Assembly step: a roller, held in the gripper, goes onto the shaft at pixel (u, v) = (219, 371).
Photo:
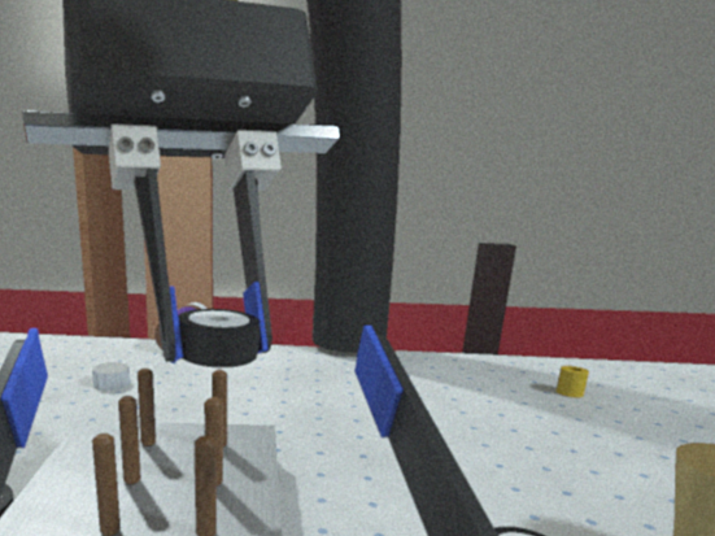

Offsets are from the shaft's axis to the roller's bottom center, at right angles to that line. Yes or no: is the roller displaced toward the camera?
Yes

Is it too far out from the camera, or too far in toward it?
Too far in toward the camera, 33 mm.

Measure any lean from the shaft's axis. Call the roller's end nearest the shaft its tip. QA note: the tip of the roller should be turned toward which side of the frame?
Right

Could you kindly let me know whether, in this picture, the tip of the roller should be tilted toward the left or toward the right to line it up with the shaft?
The tip should be tilted toward the right.

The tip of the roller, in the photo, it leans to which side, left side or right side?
left

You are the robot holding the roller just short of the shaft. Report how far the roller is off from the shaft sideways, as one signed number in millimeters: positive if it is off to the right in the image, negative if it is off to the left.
-1 mm

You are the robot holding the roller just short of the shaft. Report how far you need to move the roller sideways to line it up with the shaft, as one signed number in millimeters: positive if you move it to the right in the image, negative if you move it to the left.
+1 mm

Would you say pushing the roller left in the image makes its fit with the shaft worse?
Yes
